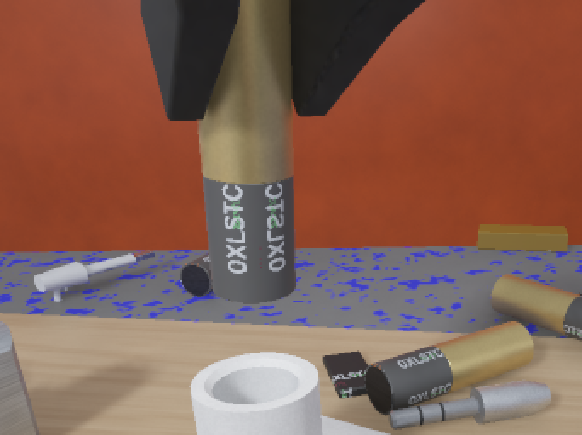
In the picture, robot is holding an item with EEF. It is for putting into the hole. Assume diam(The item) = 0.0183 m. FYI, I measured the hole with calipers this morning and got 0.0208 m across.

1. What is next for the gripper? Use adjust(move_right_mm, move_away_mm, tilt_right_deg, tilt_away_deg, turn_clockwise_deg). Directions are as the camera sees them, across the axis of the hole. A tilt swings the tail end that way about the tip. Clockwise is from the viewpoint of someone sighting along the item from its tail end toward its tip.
adjust(-2.1, 2.5, -3, 3, 0)
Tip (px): x=254, y=287
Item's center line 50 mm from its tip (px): x=241, y=37
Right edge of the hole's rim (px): x=298, y=374
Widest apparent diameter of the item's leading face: 84 px
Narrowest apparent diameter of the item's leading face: 31 px
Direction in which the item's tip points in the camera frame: [-0.04, 0.88, 0.47]
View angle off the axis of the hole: 63°
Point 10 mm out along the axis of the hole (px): x=251, y=341
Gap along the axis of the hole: 24 mm
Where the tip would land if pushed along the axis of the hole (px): x=264, y=383
